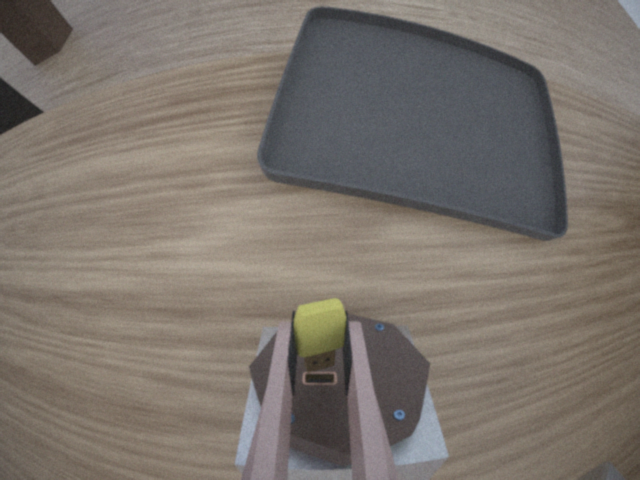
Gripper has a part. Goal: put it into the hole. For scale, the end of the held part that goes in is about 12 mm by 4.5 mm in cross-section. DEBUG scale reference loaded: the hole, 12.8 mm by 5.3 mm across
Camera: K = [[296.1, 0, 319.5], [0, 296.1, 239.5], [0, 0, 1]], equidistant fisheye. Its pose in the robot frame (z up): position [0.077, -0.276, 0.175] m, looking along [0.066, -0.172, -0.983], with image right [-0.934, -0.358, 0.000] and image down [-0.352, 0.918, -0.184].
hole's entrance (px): (319, 378)
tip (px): (319, 365)
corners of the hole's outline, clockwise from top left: (305, 373), (334, 373), (334, 382), (304, 382)
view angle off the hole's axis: 38°
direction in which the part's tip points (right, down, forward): [-0.01, 0.89, 0.45]
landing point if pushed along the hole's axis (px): (319, 377)

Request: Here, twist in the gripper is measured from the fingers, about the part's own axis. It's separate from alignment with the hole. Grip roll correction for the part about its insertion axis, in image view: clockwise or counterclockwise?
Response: clockwise

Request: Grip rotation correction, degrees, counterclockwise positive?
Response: -20°

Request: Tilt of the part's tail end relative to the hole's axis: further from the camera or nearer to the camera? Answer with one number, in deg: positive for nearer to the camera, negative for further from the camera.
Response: 1

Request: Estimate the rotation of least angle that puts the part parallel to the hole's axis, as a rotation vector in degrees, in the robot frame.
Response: [1, 1, 1]

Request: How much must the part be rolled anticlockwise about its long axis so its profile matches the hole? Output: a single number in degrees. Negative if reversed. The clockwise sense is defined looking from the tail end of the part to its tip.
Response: -20

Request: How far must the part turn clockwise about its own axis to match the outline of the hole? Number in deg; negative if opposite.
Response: 20

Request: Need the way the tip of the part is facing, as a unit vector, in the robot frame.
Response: [-0.27, 0.75, -0.60]

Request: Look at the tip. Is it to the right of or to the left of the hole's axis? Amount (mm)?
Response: 0.1 mm left

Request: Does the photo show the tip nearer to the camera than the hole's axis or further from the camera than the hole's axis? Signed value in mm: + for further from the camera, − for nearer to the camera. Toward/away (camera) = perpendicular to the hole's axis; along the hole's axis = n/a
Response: 0.4

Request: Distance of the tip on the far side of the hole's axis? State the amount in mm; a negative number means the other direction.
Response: 0.4
